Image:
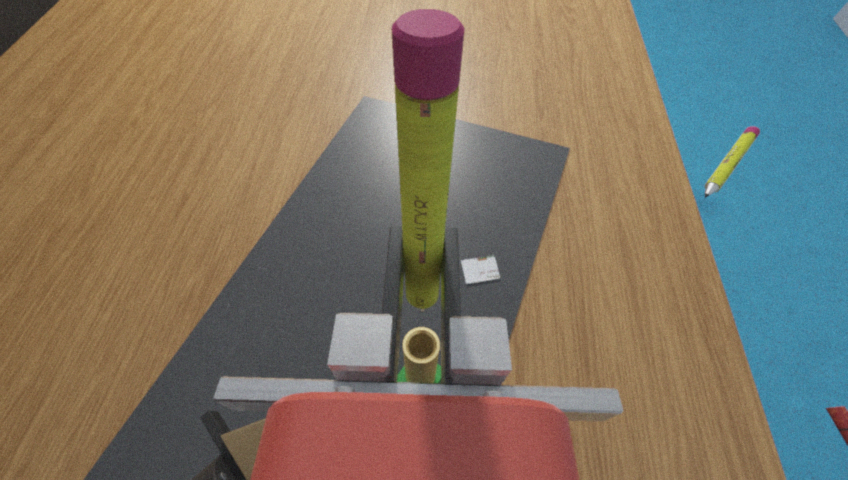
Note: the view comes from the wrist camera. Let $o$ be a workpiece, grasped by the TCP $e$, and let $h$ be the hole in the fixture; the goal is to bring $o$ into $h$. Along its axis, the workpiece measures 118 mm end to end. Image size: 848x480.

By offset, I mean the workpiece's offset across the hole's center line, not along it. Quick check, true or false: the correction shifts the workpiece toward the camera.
False
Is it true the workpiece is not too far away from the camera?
Yes
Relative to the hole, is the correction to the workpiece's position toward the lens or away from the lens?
Away from the lens
